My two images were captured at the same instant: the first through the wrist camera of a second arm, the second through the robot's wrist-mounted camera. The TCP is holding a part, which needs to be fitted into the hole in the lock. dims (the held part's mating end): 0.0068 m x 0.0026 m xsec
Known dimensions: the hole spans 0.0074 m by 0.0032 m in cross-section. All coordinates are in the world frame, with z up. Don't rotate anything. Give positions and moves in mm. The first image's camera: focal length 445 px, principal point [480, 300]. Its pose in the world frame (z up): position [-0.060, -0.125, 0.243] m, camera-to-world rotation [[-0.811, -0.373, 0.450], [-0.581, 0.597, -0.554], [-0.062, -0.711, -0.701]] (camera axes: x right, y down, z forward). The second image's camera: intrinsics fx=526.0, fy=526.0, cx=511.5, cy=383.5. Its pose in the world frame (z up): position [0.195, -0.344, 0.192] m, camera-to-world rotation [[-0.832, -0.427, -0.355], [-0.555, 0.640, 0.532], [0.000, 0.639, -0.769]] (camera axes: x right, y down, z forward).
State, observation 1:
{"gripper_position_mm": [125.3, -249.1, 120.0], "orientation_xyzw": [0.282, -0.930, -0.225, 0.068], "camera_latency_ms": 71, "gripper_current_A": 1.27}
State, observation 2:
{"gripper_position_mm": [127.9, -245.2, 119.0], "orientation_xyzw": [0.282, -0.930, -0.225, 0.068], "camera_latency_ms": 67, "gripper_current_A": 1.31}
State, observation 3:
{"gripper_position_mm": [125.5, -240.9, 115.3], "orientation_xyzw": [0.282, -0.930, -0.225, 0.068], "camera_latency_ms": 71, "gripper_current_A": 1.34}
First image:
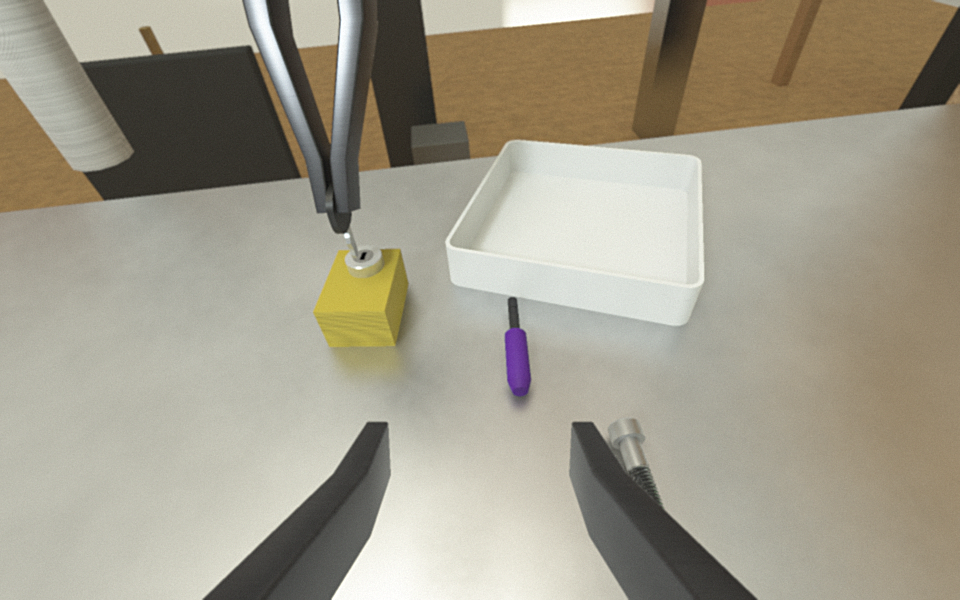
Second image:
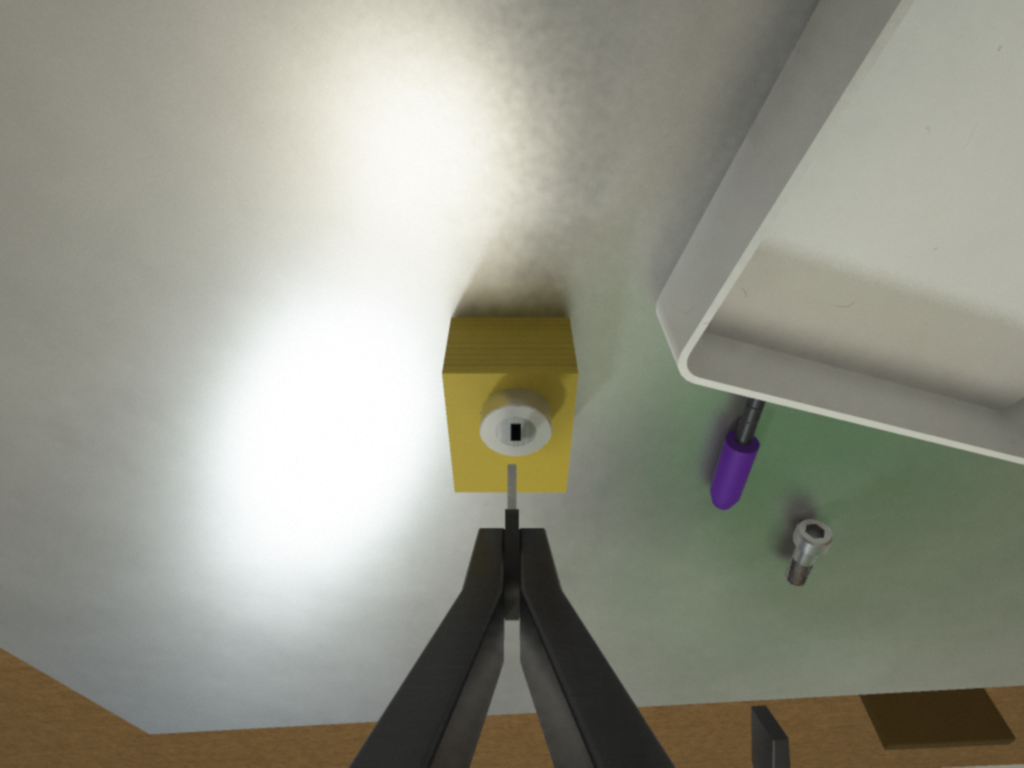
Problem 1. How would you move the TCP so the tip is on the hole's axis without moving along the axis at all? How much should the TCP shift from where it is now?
[3.7, -7.6, 0.0]
